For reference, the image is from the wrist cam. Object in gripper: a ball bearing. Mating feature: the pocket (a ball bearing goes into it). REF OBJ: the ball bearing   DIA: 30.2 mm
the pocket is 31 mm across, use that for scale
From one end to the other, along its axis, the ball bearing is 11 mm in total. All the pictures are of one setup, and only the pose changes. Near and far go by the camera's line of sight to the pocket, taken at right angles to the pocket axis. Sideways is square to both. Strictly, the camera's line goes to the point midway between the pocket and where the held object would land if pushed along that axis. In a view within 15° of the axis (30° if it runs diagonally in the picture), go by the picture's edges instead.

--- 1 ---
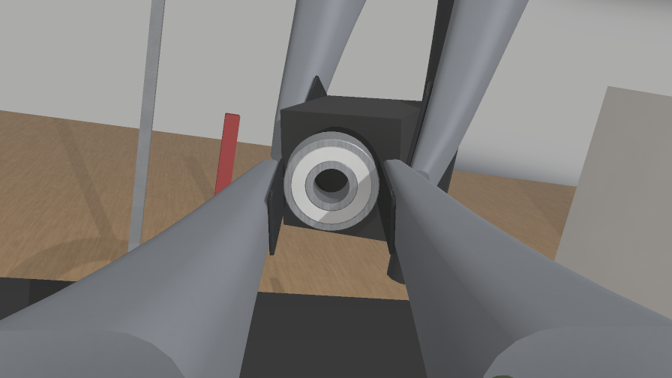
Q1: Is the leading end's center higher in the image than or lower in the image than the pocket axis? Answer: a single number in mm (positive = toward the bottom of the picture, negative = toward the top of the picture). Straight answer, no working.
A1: 0.0

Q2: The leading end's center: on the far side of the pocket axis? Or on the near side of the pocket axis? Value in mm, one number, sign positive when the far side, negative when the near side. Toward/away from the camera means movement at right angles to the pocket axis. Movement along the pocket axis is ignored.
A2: 0.0

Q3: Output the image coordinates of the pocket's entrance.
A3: (338, 171)

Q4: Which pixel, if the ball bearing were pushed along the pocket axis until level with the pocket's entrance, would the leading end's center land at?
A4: (338, 171)

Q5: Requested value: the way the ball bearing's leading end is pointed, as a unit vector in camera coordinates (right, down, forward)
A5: [-0.01, -0.31, 0.95]

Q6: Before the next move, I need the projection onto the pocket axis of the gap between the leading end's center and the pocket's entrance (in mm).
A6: 6.4 mm

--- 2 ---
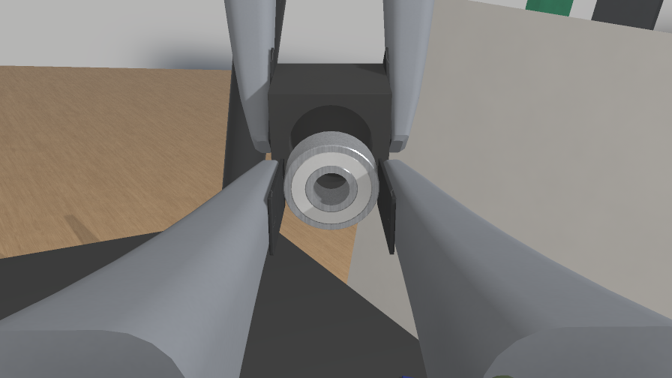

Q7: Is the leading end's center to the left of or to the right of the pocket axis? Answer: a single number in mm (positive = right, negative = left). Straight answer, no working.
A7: 0.0

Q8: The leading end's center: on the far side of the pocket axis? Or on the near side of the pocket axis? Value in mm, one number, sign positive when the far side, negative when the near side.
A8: 0.0

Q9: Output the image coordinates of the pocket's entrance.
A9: (330, 145)

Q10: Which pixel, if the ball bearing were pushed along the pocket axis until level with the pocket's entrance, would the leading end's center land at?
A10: (330, 145)

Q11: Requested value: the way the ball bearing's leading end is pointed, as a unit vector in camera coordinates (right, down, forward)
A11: [-0.01, -0.47, 0.89]

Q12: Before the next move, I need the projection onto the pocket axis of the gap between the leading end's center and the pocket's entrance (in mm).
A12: 24.0 mm

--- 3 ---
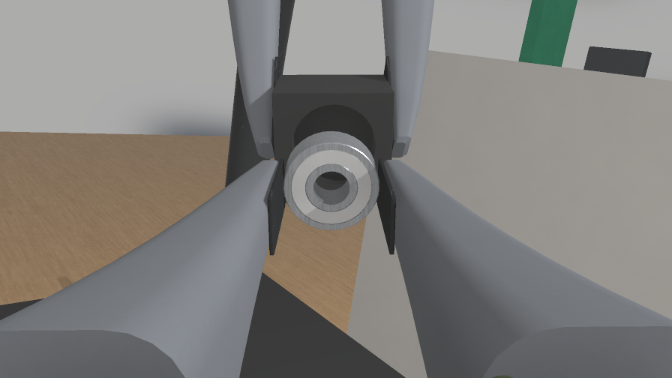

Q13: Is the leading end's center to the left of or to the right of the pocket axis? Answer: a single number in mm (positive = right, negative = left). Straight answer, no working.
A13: -1.5

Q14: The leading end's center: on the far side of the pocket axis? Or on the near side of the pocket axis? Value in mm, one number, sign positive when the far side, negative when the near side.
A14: 2.6

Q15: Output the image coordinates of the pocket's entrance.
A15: (334, 145)

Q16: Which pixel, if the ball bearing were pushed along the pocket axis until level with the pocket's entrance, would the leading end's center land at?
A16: (330, 152)

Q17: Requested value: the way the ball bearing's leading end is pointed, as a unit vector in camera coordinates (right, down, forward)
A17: [-0.03, -0.41, 0.91]

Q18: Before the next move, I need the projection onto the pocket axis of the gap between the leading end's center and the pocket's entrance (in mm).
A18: 24.8 mm

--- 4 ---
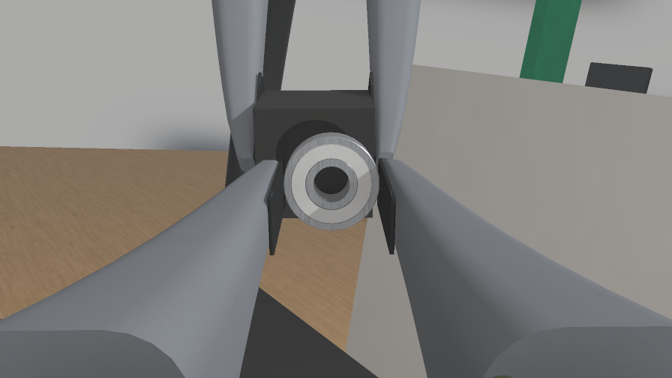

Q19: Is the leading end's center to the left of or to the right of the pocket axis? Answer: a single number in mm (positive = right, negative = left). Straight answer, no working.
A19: 5.7

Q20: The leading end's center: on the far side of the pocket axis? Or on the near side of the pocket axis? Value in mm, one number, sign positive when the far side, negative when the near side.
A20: -1.0

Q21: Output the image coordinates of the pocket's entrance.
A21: (315, 160)

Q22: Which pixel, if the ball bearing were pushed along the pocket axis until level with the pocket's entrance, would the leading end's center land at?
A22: (330, 158)

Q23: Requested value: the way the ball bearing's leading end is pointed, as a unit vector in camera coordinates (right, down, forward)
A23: [-0.03, -0.21, 0.98]

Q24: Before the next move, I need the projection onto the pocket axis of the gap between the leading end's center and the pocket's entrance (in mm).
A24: 22.4 mm
